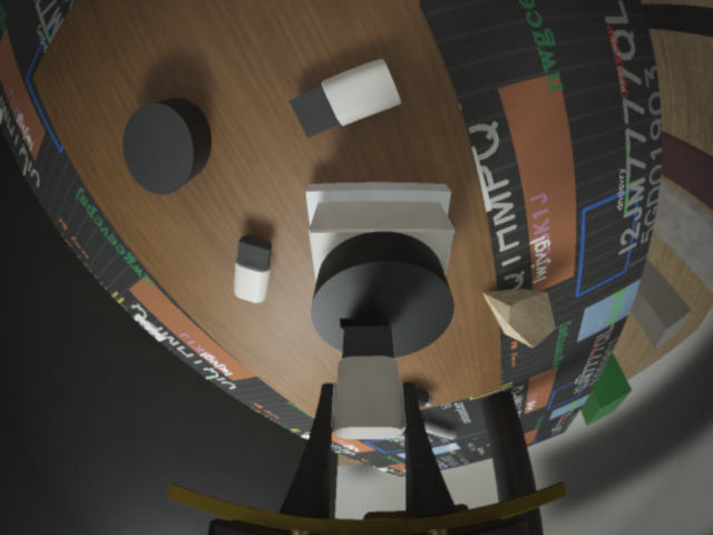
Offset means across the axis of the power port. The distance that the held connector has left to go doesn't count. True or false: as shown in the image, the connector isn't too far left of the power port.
True

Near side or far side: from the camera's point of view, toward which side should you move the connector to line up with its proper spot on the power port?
Near side

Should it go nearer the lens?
Yes

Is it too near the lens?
No
